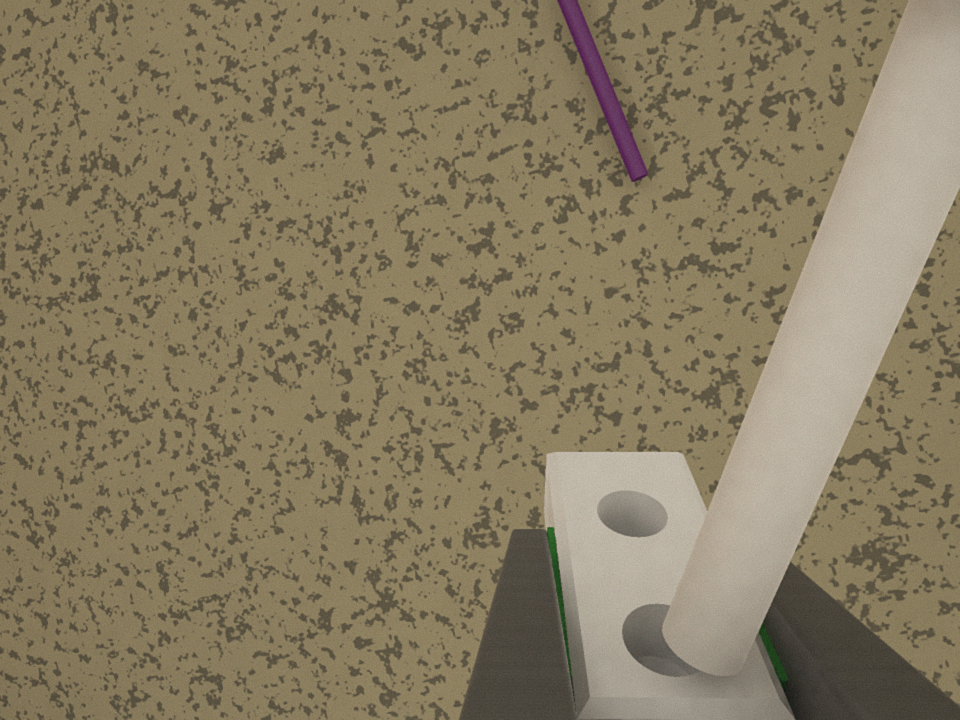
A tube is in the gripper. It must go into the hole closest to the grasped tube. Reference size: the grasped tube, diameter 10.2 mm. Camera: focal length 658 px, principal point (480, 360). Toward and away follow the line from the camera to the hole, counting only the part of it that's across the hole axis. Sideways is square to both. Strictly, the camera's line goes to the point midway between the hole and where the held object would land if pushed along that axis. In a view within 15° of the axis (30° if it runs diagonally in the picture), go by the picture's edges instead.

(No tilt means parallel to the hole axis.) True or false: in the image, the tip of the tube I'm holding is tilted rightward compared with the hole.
False
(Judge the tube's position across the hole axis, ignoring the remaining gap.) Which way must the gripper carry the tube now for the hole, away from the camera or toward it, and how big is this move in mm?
Away from the camera, 1.9 mm.
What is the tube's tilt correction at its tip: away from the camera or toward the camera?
The tip needs 13.8° away from the camera.
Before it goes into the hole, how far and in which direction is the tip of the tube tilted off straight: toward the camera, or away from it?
13.8° toward the camera
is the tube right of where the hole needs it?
yes
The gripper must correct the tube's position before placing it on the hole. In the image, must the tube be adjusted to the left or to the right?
To the left
